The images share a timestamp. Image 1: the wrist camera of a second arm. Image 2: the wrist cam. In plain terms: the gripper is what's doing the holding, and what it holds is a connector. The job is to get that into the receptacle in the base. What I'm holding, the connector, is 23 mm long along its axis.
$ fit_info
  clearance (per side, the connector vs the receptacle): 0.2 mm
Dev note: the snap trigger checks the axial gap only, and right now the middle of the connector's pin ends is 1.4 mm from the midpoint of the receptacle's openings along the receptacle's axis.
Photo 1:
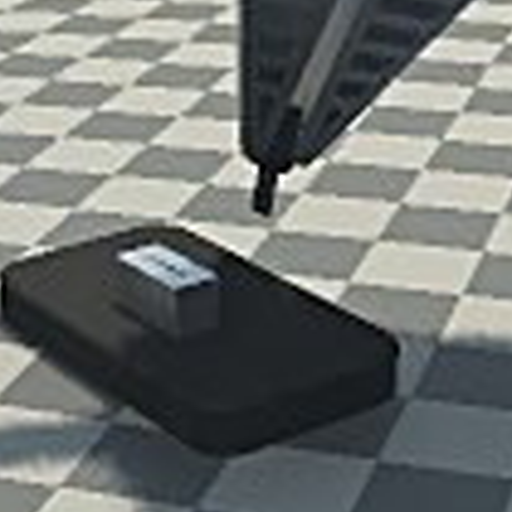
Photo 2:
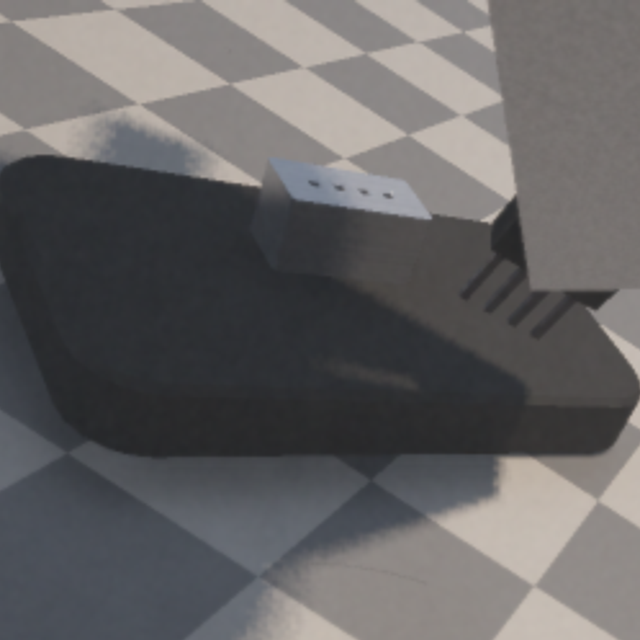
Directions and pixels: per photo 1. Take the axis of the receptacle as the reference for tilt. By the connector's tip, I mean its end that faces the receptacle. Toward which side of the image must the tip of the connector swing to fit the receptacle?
Right
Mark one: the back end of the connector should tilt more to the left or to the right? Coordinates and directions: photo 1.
left
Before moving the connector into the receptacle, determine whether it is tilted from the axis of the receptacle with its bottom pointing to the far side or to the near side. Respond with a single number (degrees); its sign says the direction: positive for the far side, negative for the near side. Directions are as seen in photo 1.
-15
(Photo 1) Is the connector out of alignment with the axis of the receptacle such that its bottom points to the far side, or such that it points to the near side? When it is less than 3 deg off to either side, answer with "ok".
near side
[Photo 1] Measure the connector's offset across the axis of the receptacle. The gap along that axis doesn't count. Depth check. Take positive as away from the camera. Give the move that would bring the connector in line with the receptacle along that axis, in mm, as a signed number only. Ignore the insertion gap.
-22.1
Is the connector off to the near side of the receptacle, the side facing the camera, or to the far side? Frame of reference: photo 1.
far
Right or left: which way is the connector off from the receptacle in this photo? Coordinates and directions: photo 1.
It's off to the right.
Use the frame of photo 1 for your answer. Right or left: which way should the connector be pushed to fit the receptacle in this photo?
It should be pushed to the left.
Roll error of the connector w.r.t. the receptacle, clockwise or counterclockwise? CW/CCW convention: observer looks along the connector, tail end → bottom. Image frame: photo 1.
clockwise
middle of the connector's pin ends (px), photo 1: (260, 213)
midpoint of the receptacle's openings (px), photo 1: (165, 265)
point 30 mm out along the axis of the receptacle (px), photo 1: (160, 113)
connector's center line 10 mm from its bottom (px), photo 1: (269, 164)
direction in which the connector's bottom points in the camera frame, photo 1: [-0.18, 0.97, 0.14]
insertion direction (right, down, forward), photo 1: [0.05, 0.92, 0.38]
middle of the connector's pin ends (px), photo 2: (499, 315)
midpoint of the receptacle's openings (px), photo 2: (352, 189)
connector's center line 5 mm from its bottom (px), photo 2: (523, 290)
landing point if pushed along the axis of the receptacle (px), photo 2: (495, 325)
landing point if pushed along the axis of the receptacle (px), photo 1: (260, 220)
